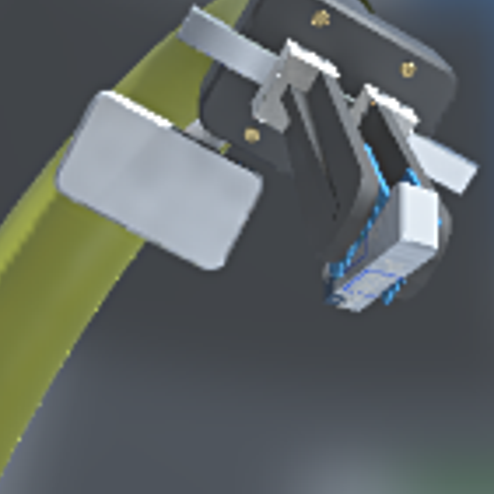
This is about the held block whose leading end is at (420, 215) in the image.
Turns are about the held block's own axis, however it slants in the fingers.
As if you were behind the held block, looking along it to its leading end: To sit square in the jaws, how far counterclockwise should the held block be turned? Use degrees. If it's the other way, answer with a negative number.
12.7
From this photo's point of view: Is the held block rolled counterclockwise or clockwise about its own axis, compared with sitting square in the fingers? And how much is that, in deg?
12.7° counterclockwise
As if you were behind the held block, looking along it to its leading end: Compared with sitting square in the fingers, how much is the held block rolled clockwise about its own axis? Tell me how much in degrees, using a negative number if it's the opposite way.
12.7
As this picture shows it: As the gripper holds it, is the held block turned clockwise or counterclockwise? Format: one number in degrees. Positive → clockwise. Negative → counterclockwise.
-12.7
